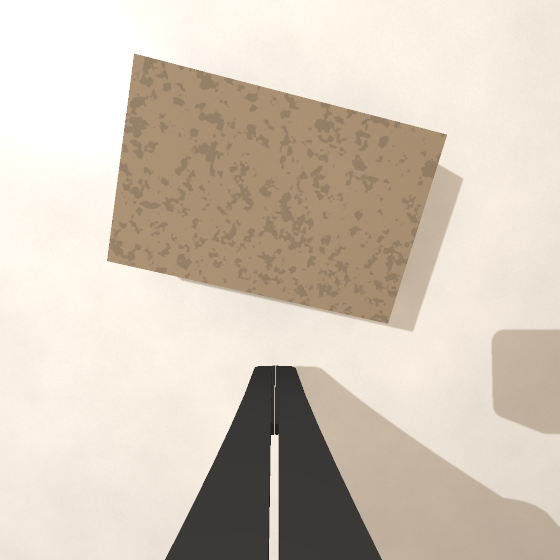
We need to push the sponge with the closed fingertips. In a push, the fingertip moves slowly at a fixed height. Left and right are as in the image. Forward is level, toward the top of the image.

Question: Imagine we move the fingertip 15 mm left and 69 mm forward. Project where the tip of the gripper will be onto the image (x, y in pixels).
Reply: [231, 192]

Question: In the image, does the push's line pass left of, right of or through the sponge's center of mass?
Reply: Left of it

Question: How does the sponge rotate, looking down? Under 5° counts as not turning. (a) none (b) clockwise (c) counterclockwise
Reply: b

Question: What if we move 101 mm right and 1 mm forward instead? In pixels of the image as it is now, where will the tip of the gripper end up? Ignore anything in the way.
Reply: [526, 368]

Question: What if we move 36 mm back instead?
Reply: [275, 450]

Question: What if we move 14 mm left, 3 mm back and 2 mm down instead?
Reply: [240, 376]
